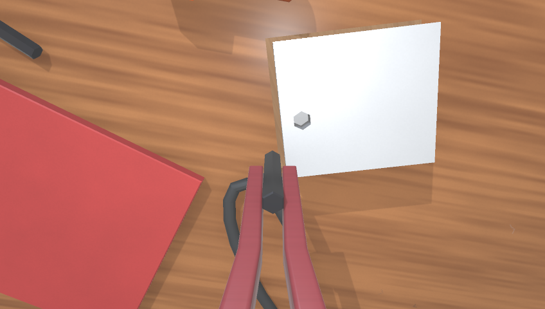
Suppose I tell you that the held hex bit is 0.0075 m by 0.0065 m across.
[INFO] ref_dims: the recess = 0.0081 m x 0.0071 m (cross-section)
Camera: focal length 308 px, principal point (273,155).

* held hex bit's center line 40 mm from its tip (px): (272,197)

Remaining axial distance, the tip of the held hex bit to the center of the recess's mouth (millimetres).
Can't tell exactly from nearly end-on: about 0 to 4 mm. A side view would help.

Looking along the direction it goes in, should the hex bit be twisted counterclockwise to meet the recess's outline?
Yes.

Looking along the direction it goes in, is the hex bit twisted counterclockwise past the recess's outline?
No.

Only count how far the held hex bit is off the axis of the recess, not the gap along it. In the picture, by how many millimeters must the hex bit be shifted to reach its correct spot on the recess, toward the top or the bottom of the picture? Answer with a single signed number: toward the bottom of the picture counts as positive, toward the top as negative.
-16.4 mm
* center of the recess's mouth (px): (302,120)
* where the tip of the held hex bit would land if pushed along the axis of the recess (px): (272,157)
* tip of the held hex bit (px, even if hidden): (272,158)
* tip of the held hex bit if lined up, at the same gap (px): (302,121)
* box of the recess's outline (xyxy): [293, 111, 310, 129]
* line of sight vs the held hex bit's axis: 18°
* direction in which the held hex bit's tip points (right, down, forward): [-0.01, -0.30, 0.95]
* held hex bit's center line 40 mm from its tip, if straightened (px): (272,197)
